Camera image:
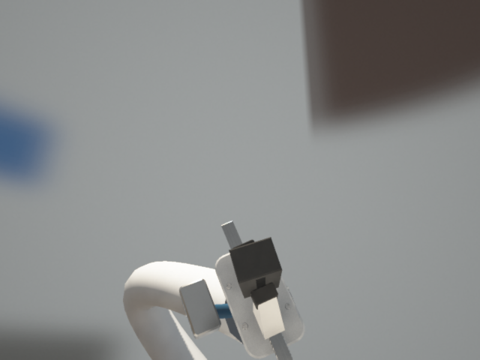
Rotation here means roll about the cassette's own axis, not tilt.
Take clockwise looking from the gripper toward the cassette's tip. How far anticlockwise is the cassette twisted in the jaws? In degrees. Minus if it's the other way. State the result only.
6
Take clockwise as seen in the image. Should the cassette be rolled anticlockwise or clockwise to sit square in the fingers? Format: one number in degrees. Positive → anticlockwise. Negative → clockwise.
6
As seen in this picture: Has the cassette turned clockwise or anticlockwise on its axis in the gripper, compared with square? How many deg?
6° clockwise
